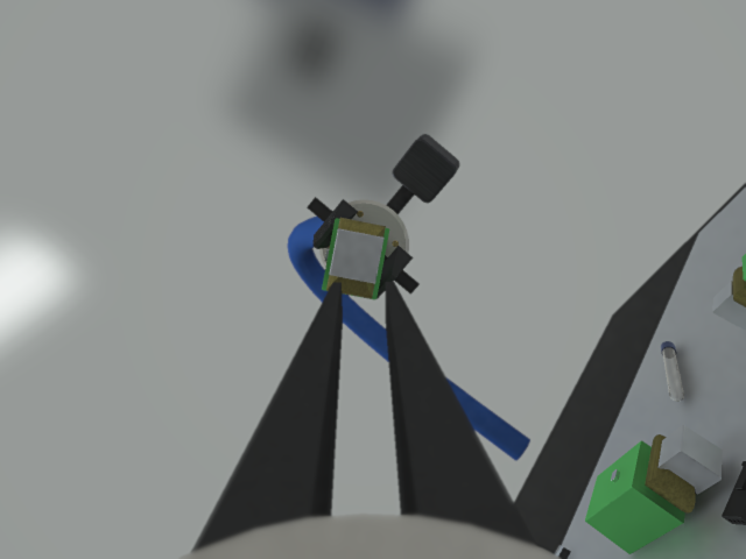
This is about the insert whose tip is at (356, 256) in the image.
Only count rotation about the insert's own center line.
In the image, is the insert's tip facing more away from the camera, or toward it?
Toward

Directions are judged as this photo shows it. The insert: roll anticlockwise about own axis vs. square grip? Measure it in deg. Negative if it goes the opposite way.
28.8
